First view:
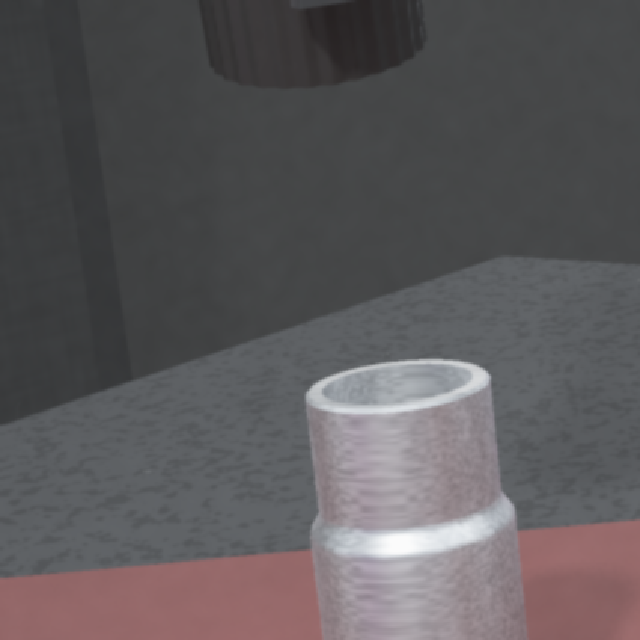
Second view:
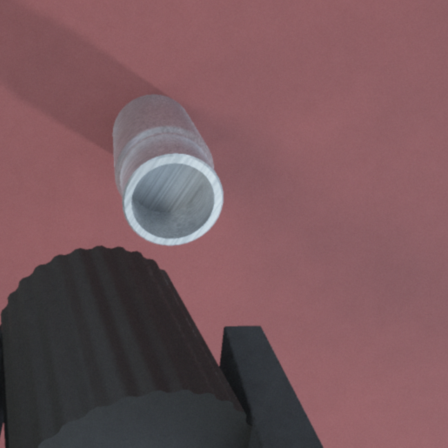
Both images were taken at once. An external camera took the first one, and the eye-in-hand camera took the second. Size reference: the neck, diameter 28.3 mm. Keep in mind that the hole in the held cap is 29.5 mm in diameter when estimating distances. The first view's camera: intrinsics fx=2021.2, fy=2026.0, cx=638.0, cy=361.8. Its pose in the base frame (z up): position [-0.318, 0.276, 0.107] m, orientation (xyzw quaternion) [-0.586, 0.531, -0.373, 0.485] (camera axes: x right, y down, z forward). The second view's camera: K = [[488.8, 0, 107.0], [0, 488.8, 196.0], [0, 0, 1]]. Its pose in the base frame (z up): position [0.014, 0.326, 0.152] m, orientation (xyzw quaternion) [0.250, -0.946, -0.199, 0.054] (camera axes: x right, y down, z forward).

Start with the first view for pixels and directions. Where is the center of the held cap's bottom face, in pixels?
(318, 49)

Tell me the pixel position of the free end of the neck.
(397, 383)

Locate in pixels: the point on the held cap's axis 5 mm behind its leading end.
(314, 18)

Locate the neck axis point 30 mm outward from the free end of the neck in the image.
(376, 189)

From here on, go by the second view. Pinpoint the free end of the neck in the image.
(172, 202)

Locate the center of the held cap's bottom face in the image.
(90, 321)

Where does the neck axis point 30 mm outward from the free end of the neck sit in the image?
(189, 258)

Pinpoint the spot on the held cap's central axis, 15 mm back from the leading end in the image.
(109, 384)

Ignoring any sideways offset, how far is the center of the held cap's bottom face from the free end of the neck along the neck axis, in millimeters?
49.5 mm

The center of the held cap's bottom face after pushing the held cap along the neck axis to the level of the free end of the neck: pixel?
(95, 208)

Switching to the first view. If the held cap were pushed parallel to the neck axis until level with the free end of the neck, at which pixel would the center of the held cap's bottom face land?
(354, 356)

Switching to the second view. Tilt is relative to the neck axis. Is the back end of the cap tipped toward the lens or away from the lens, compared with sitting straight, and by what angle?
Away from the lens, 6°

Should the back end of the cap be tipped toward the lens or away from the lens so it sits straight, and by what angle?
Toward the lens, 6°

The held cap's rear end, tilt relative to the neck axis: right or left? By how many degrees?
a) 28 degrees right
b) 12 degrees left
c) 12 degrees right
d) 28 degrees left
c
